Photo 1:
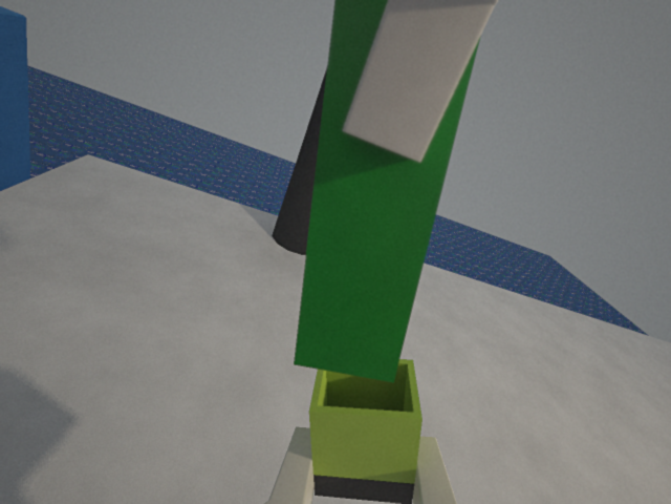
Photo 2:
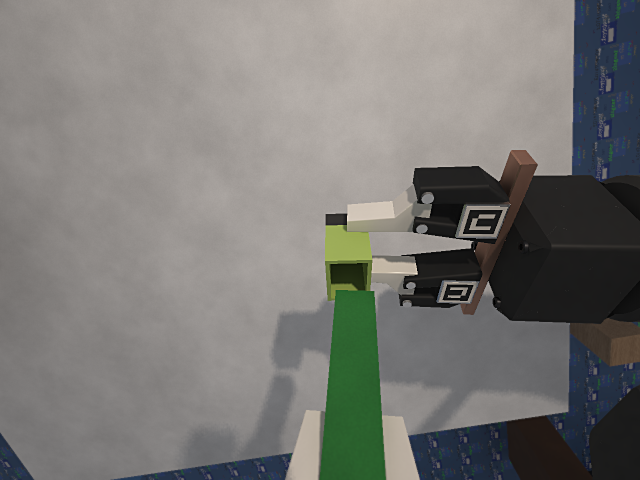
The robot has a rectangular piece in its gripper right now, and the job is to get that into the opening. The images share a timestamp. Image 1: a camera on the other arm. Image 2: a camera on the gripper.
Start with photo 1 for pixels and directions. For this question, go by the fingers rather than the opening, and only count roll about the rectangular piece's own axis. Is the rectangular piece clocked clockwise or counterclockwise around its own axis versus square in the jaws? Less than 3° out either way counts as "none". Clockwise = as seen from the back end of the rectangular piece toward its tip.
none
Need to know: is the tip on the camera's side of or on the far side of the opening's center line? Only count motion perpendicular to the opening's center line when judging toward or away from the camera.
Camera's side
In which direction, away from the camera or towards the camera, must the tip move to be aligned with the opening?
Away
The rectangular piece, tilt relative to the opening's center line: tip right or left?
Left
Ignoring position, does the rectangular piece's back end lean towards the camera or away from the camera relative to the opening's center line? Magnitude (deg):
Away, 4°
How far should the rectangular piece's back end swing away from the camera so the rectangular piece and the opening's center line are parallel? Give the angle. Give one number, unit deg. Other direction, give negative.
-4
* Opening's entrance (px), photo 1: [365, 383]
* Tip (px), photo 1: [345, 351]
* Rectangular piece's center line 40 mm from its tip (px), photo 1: [376, 180]
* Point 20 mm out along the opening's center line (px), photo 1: [367, 316]
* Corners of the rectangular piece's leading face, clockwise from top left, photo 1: [305, 326], [390, 340], [393, 382], [293, 364]
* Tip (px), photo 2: [354, 310]
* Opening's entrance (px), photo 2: [348, 281]
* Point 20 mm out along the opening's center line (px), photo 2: [350, 321]
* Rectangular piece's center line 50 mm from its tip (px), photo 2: [353, 439]
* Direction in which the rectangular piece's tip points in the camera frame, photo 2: [0.10, -0.55, 0.83]
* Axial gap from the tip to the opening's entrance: 11.4 mm
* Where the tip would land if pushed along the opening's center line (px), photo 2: [353, 288]
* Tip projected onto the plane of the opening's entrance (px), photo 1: [345, 388]
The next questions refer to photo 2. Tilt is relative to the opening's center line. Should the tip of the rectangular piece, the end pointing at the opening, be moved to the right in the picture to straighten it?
No
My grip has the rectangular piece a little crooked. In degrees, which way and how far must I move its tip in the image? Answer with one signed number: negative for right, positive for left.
4°
